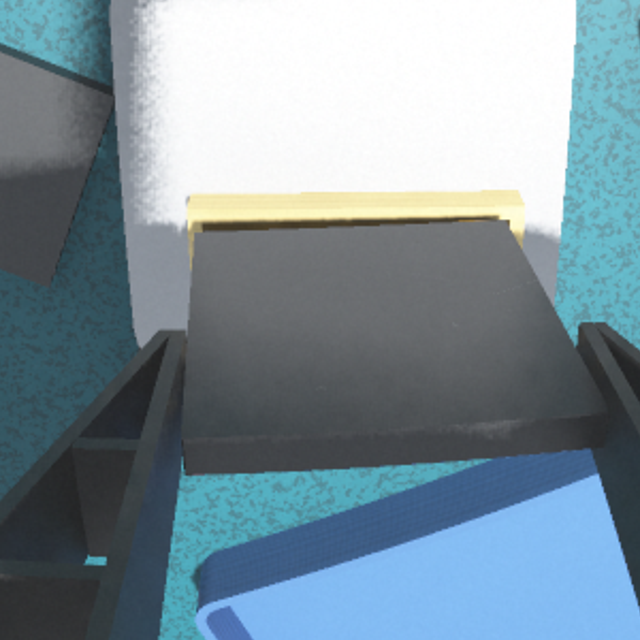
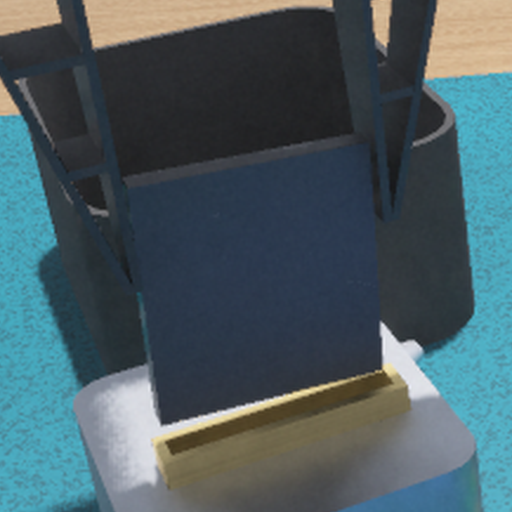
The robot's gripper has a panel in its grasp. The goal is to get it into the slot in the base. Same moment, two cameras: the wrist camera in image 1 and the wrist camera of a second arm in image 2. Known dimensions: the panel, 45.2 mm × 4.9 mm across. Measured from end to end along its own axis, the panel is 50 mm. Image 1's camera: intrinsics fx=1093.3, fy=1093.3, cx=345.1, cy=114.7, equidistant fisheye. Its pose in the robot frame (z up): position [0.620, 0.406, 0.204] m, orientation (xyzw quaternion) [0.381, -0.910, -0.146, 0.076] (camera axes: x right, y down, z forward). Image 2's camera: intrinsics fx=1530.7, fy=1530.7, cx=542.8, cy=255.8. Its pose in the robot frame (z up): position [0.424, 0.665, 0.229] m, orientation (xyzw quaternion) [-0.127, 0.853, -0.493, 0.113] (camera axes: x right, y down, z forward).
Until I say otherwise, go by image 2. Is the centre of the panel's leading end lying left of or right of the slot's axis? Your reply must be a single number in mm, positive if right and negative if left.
-1

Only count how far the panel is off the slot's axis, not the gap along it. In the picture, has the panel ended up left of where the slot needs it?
Yes

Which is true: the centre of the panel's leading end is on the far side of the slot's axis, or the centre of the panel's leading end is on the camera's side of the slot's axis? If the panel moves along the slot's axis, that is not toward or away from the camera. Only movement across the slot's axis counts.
far side

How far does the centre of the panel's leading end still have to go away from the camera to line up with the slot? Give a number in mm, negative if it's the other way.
-1

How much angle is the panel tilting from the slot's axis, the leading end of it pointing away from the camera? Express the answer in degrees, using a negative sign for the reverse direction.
-1

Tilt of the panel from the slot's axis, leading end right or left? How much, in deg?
4 degrees left

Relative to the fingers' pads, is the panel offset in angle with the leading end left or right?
left

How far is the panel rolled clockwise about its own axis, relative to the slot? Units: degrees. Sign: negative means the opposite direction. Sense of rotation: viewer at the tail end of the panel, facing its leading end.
0

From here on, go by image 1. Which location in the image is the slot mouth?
(356, 238)

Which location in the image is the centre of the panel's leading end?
(351, 241)

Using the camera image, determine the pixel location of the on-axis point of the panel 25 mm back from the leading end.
(372, 327)

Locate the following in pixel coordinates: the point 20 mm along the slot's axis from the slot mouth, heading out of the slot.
(362, 303)

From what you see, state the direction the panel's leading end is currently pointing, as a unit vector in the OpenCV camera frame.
[-0.10, -0.32, 0.94]

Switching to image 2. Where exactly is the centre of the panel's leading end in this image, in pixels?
(271, 392)

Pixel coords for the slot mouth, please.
(281, 411)

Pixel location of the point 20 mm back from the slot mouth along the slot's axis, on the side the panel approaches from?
(266, 326)

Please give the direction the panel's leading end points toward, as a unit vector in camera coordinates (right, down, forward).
[0.00, 0.89, 0.47]

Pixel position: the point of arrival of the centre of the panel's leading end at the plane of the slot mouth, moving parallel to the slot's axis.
(275, 409)

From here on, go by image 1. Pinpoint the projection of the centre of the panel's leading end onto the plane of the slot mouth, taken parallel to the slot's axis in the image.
(350, 229)

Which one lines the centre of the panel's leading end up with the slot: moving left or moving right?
right

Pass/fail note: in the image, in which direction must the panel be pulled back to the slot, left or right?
Right
